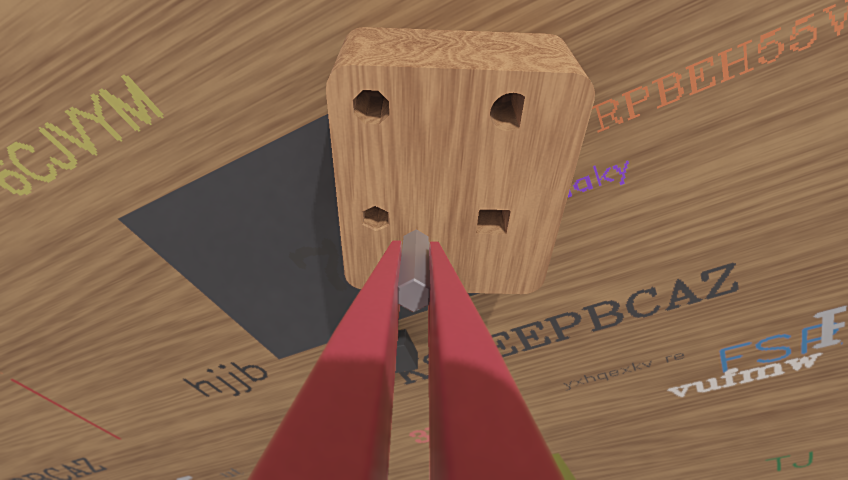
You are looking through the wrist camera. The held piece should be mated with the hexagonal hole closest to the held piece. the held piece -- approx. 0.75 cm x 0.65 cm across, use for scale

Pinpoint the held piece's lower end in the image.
(415, 242)
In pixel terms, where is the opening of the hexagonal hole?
(375, 218)
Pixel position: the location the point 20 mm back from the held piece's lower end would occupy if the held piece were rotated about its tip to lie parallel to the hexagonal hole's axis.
(414, 298)
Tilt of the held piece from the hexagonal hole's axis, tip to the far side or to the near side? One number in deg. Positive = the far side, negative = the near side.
+21.1
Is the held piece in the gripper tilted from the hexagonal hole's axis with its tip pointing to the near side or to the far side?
far side
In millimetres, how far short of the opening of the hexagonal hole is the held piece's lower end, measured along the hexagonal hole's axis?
10.2 mm
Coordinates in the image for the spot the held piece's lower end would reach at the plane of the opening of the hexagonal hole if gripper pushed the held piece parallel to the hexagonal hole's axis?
(416, 219)
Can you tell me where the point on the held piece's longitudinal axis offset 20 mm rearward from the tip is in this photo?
(414, 271)
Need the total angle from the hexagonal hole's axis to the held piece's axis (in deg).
21.2
